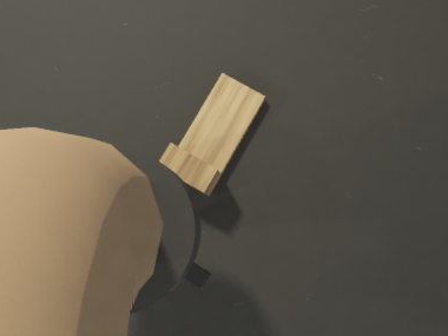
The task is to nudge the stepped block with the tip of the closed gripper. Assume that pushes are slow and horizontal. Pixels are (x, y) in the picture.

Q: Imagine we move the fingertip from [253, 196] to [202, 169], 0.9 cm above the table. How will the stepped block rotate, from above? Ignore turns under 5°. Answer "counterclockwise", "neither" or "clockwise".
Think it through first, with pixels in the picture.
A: In the picture, it goes mostly left.
The center of mass is at [205, 148].
The push's line passes below the center of mass.
Pushing left, below the center of mass, turns it clockwise.
Answer: clockwise
